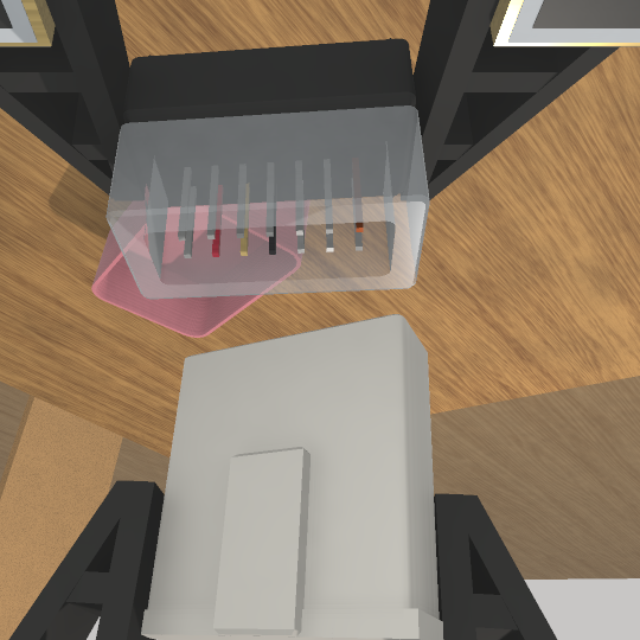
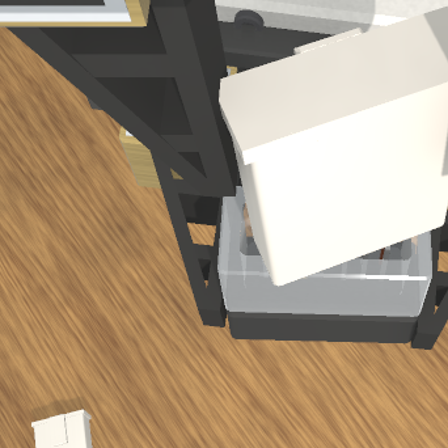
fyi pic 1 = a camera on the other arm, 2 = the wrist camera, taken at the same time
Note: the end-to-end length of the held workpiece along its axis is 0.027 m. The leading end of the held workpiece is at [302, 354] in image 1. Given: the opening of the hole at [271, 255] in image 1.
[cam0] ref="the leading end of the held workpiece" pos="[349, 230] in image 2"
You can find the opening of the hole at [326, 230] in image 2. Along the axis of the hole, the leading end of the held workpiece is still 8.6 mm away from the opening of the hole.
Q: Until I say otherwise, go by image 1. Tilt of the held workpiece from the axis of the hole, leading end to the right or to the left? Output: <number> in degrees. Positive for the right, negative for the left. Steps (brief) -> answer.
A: Leading end at [302, 354]
20 mm back along its center line: [290, 553]
If it were straight, that would be at [304, 553]
The difference has a component of 13.8 px to the left
At about 11.35 px/mm, that's 13.8 / 11.35 = 1.2 mm
Its rear end leans asin(1.2 / 20) = 3° that way, so its leading end points to the right
=> 3

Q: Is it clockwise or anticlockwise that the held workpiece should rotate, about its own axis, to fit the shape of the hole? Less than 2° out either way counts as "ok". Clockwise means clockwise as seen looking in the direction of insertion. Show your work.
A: Across its leading end, its midline runs from [204, 373] to [416, 332]
Matched to the hole, that would run from [187, 352] to [421, 356]
So it's rolled about 23° anticlockwise
=> Clockwise

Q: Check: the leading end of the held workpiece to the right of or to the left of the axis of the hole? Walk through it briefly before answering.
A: Leading end at [302, 354], hole at [271, 255]
Gap along the axis ≈ 8.6 mm
Pushed straight in, it lands at [301, 284]
Its miss has a component of 30.0 px to the right
Scale that way ≈ 9.54 px/mm
Offset = 30.0 / 9.54 = 3.1 mm
=> Right

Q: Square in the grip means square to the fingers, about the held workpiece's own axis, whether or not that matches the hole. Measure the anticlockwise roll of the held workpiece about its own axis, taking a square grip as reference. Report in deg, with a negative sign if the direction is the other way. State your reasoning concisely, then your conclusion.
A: Across its leading end, its midline runs from [204, 373] to [416, 332]
Square in the fingers, that would run from [187, 352] to [421, 356]
So it's rolled about 23° anticlockwise
=> 23

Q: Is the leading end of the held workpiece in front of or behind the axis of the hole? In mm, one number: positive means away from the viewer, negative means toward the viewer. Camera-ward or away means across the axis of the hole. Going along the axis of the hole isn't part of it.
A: 5.3
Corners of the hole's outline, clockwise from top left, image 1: [141, 233], [396, 220], [390, 276], [162, 285]
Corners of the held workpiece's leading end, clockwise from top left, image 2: [252, 236], [418, 176], [446, 225], [275, 288]
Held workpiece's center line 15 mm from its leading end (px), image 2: [349, 157]
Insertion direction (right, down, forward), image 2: [-0.06, 0.39, 0.92]
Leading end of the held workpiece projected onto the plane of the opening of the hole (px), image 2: [345, 264]
